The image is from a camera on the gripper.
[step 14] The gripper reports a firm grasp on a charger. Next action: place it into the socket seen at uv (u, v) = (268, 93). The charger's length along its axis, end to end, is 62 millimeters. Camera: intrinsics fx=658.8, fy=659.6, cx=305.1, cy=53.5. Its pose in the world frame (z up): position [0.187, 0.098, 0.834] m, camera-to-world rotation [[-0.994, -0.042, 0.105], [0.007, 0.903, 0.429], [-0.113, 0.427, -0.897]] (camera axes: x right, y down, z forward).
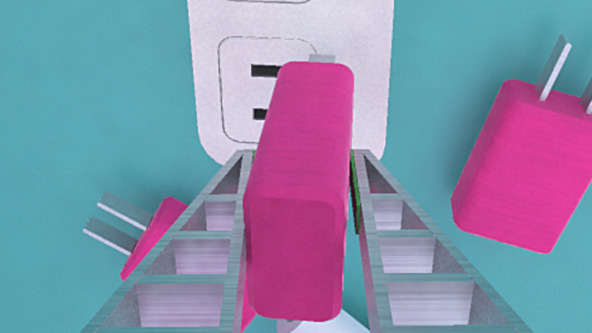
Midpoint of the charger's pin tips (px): [322, 79]
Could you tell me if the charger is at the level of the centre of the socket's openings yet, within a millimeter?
Yes
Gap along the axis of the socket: 0.4 mm
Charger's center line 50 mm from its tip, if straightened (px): [297, 206]
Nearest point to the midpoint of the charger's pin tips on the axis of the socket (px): [267, 94]
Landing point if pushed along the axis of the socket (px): [322, 78]
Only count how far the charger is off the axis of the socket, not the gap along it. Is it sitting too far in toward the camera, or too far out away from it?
Too far in toward the camera
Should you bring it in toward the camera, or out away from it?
Out away from it
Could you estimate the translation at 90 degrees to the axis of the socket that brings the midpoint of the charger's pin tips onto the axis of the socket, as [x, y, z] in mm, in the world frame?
[14.0, 5.0, 0.0]
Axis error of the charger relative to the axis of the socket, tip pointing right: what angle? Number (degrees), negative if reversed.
-1
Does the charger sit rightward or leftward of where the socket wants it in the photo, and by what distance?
Rightward, 12.3 mm
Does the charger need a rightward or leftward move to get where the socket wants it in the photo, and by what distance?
Leftward, 12.3 mm
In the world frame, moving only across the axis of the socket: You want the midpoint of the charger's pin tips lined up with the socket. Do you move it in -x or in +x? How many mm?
+x, 14.0 mm
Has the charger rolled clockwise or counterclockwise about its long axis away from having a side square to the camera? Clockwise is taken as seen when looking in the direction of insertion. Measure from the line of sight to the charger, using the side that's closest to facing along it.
Counterclockwise
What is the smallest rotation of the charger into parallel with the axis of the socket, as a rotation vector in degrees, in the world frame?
[2, 1, 0]
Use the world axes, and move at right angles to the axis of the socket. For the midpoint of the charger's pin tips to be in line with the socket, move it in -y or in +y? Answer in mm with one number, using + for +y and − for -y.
+5.0
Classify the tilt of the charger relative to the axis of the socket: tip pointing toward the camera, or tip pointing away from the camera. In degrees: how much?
Toward, 2 degrees
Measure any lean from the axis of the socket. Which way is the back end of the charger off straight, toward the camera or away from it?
Away from the camera, by 2°.
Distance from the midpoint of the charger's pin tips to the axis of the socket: 14.8 mm
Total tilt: 2 degrees
